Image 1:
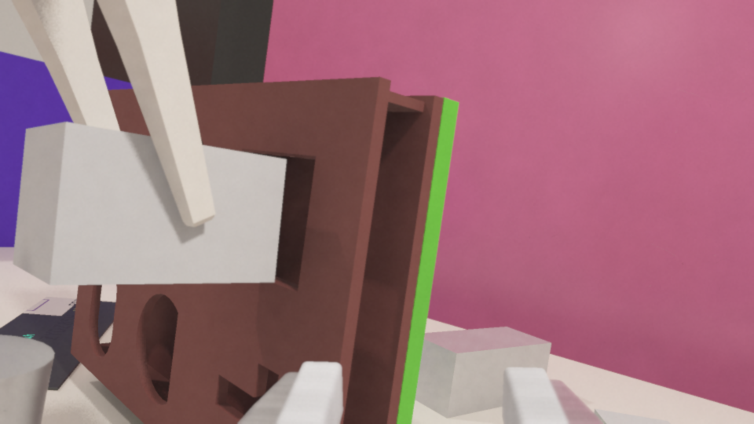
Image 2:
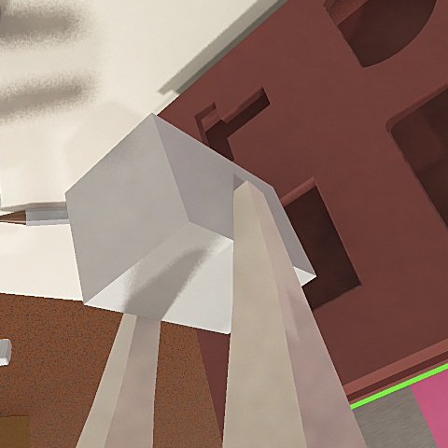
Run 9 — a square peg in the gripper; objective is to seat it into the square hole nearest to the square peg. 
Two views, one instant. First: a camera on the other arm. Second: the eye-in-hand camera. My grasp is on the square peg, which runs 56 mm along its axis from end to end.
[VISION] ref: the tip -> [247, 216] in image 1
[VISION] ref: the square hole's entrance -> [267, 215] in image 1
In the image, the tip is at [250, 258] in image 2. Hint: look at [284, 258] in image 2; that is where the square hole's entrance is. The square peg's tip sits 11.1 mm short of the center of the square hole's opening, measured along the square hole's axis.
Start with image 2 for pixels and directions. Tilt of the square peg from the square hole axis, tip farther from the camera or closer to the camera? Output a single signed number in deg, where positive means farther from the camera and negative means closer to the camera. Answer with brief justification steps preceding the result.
If it were straight, the square peg would be seen about 39° from end-on
It's seen about 37° from end-on
Its back end leans 39 - 37 = 2° closer to the camera, so its tip points farther from the camera
Answer: +2
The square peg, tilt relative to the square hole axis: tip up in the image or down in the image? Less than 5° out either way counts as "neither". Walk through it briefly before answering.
Tip at [250, 258]
50 mm back along its center line: [136, 212]
If it were straight, that would be at [132, 214]
The difference has a component of 2.8 px up in the image
At about 4.05 px/mm, that's 2.8 / 4.05 = 0.7 mm
Its back end leans asin(0.7 / 50) = 1° that way, so its tip points down in the image
Answer: neither
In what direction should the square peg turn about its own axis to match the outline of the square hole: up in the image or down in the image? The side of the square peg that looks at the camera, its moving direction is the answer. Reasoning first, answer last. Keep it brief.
Across its tip, its midline runs from [211, 286] to [293, 228]
Matched to the square hole, that would run from [210, 283] to [294, 231]
So it's rolled about 4° up in the image
Answer: Down
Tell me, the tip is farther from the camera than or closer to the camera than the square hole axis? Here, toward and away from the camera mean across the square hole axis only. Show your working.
Image 2: tip at [250, 258], square hole at [284, 258]
Image 1: tip at [247, 216], square hole at [267, 215]
Let g be the gap along the axis, d the offset away from image 2's camera, and s the offset downward in image 2
s ≈ 4.2 mm
In image 2 it looks 9.8 mm out along the axis: 0.58 g + 0.81 d - 0.02 s = 9.8
In image 1 it looks 5.8 mm out along the axis: 0.82 g - 0.35 d - 0.45 s = 5.8
Solving: g = 11.2 mm, d = 4.2 mm
Answer: Farther
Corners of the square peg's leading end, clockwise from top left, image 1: [225, 159], [286, 159], [274, 282], [214, 265]
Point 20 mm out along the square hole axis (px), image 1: [211, 211]
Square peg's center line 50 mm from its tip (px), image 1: [64, 201]
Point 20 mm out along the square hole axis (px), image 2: [248, 243]
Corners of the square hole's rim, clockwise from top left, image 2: [225, 238], [312, 179], [359, 283], [256, 339]
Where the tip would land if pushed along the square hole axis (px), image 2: [270, 266]
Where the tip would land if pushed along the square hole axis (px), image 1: [278, 218]
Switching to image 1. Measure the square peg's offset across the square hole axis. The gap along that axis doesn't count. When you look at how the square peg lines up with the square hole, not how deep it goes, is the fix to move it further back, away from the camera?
Yes
